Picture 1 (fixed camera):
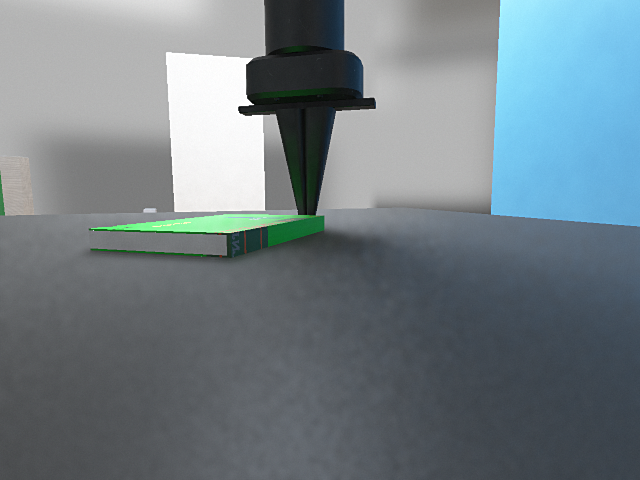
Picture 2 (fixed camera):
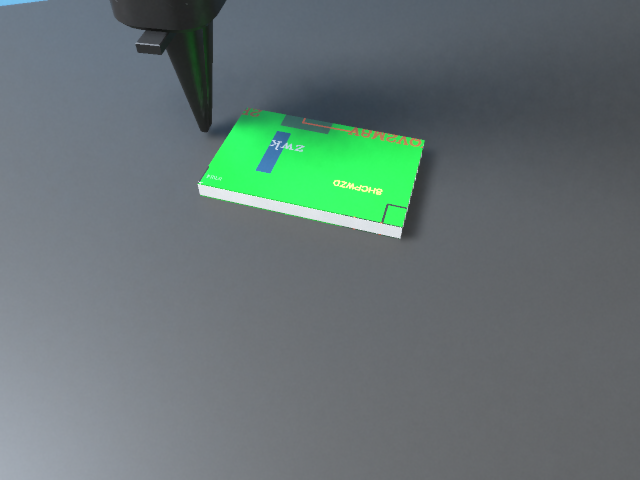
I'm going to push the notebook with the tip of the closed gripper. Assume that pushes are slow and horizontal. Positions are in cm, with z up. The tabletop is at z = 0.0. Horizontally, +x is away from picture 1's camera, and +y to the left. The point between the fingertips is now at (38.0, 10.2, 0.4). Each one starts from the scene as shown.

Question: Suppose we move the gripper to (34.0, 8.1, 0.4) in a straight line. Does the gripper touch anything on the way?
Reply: Yes.

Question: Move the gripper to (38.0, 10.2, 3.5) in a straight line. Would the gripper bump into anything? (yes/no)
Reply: no

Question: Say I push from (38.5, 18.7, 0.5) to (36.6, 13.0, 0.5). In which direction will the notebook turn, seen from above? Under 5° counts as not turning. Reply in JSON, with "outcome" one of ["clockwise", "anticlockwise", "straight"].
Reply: {"outcome": "clockwise"}
